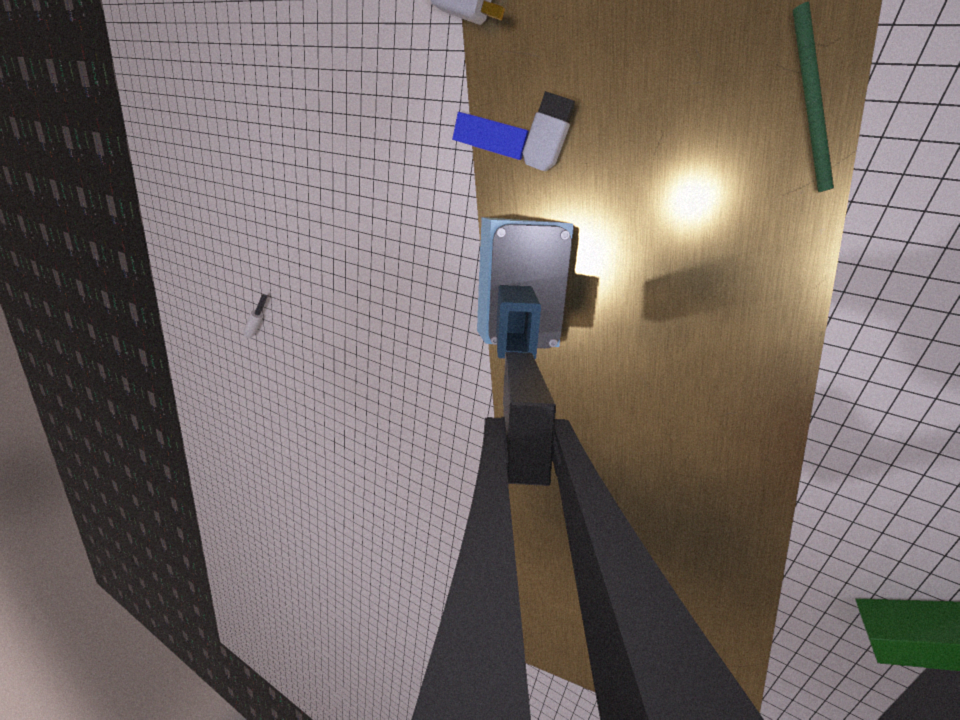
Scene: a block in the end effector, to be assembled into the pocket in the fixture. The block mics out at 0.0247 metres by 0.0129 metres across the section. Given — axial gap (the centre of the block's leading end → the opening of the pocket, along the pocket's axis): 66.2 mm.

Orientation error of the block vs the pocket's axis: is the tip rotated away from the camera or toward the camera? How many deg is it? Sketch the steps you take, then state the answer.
If it were straight, the block would be seen about 24° from end-on
It's seen about 13° from end-on
Its back end leans 24 - 13 = 11° toward the camera, so its tip points away from the camera
=> away, 11°
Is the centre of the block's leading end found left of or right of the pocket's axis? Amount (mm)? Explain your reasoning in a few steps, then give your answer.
Tip at (517, 377), pocket at (518, 331)
Gap along the axis ≈ 66.2 mm
Pushed straight in, it lands at (510, 334)
Its miss has a component of 8.3 px left
Scale that way ≈ 1.61 px/mm
Offset = 8.3 / 1.61 = 5.2 mm
=> left, 5.2 mm
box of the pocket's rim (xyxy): [505, 310, 532, 352]
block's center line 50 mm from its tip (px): (523, 407)
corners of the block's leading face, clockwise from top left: (506, 353), (530, 354), (528, 401), (504, 400)
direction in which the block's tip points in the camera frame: [0.05, -0.19, 0.98]
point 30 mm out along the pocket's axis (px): (522, 348)
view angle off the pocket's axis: 18°
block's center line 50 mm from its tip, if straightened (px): (526, 431)
